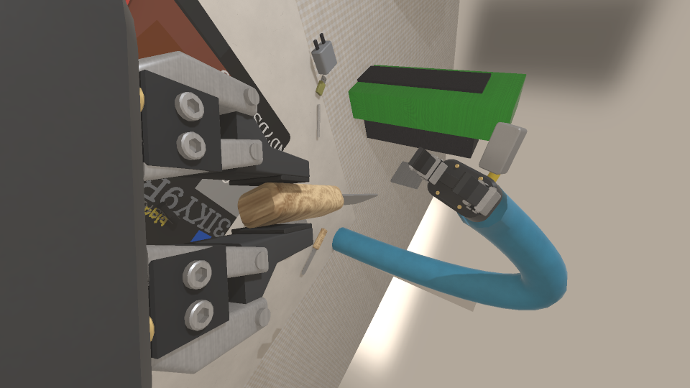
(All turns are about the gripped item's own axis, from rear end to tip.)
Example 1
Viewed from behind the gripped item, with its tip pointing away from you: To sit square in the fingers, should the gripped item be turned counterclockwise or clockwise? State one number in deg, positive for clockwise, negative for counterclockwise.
+18
